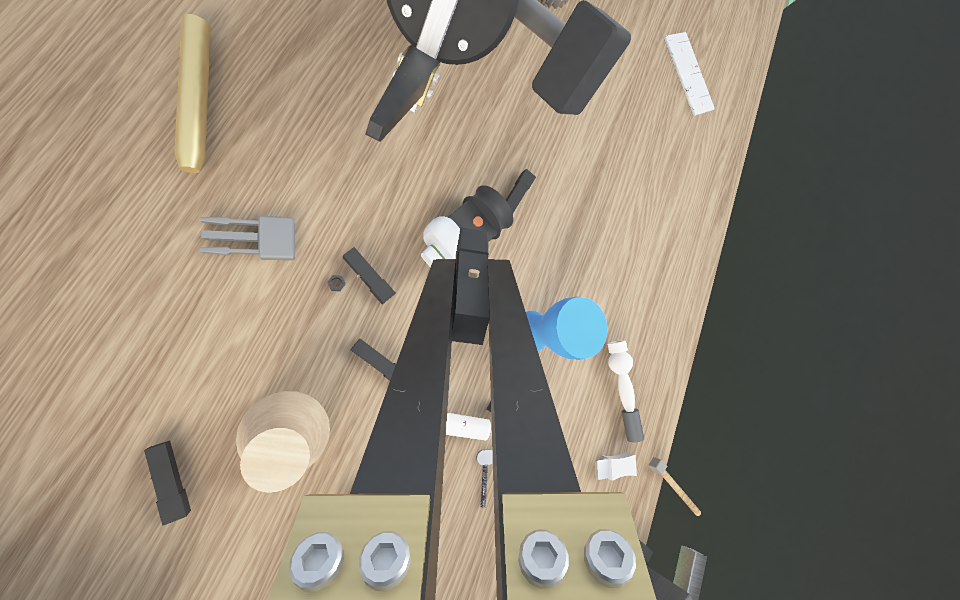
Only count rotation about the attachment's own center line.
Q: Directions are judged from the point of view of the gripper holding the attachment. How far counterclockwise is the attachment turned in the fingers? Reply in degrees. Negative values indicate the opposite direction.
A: -10

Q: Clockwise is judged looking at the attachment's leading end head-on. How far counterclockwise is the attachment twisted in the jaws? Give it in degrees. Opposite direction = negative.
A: 10

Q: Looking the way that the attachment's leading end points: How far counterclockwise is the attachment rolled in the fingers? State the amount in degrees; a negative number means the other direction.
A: -10

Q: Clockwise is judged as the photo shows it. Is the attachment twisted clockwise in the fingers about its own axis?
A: yes
